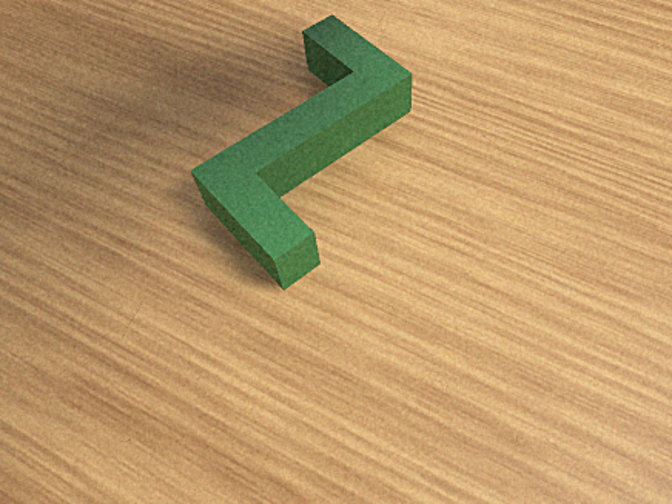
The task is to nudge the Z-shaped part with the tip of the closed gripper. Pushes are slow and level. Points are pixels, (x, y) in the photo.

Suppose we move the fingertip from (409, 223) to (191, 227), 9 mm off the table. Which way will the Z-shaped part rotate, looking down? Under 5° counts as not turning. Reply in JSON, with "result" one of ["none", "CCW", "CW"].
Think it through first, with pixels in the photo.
In the photo, it goes mostly left.
The center of mass is at (310, 138).
The push's line passes below the center of mass.
Pushing left, below the center of mass, turns it clockwise.
Answer: {"result": "CW"}
